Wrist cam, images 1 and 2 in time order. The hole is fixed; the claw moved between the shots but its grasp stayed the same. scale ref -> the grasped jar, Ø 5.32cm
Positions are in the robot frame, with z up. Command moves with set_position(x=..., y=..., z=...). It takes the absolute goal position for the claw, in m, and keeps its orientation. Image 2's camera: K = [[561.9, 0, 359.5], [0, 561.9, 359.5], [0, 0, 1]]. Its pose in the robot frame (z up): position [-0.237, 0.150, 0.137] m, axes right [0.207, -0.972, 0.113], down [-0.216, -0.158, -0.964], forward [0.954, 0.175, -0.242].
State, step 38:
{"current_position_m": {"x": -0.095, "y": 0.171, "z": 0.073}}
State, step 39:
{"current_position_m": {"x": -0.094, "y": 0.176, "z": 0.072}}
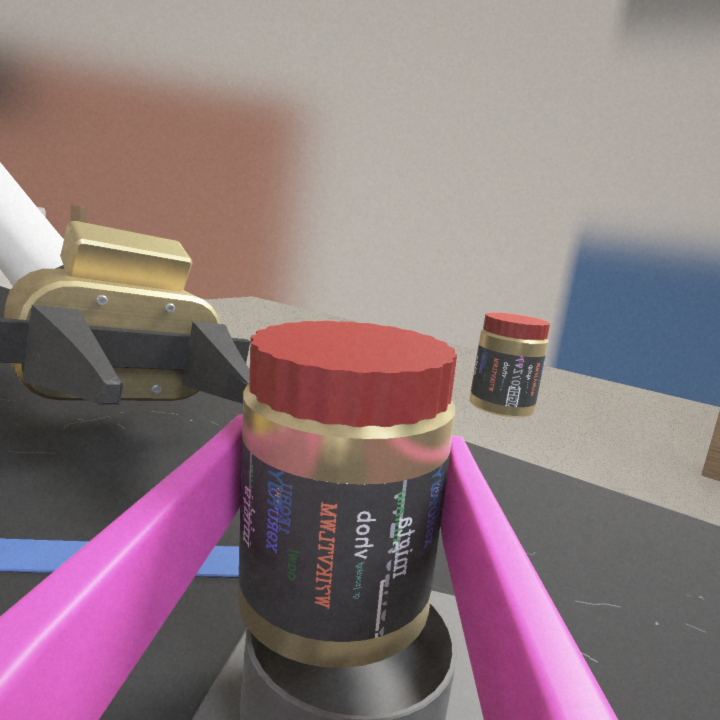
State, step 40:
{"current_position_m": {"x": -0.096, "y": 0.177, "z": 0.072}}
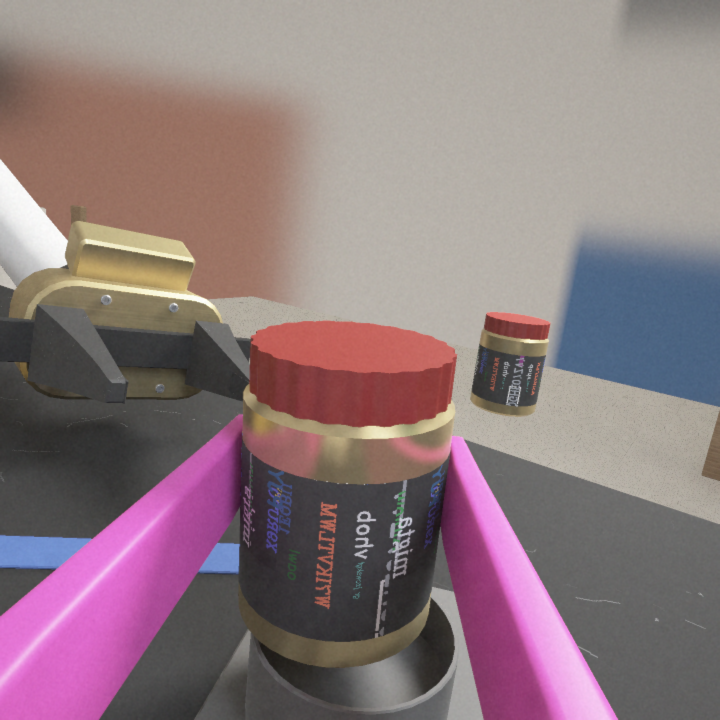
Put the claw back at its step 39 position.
set_position(x=-0.094, y=0.176, z=0.072)
